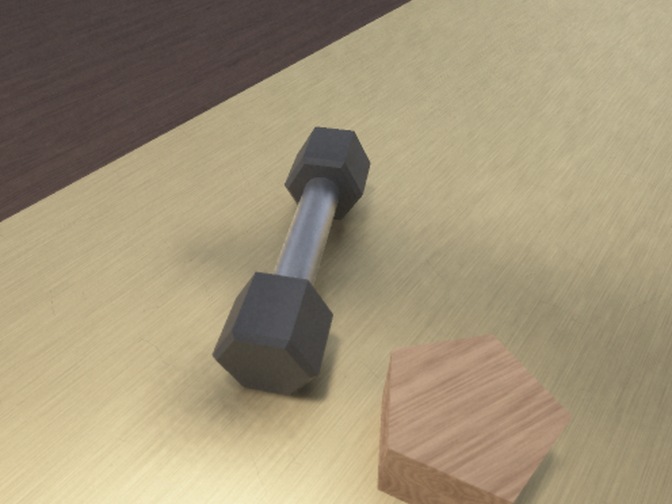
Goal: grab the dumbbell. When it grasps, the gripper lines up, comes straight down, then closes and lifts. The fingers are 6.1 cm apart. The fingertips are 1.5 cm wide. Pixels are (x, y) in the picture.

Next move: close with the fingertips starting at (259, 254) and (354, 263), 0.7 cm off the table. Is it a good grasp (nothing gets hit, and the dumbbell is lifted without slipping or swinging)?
Yes
